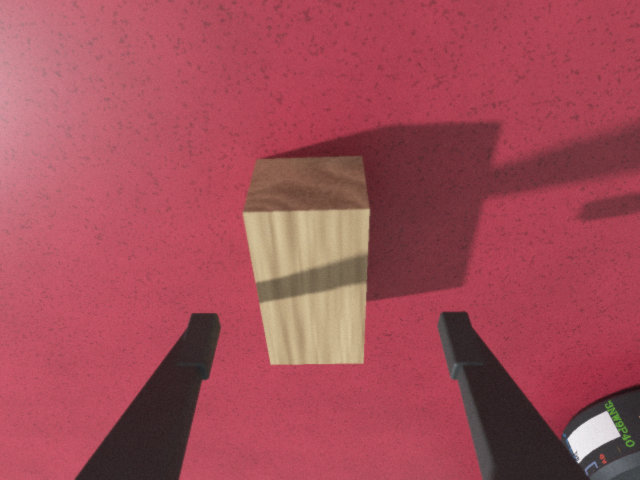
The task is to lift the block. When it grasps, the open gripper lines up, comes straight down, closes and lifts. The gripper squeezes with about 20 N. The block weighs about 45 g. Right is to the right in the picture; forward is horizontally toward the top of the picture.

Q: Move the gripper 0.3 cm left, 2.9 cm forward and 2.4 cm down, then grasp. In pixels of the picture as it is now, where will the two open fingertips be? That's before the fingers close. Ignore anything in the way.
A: [213, 199] and [430, 197]

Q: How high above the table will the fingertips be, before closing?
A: 1.4 cm

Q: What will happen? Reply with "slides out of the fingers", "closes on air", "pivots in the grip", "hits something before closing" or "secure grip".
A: secure grip

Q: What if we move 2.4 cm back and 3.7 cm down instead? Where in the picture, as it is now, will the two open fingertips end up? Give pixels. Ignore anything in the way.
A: [245, 289] and [409, 288]

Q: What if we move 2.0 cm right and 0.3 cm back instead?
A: [283, 327] and [499, 326]

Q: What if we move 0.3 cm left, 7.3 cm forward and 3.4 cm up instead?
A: [83, 169] and [556, 163]

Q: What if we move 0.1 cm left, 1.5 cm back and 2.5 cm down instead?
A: [235, 295] and [414, 294]

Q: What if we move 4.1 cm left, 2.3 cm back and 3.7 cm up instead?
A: [60, 475] and [302, 475]

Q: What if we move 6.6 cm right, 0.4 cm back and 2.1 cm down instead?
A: [418, 283] and [612, 281]
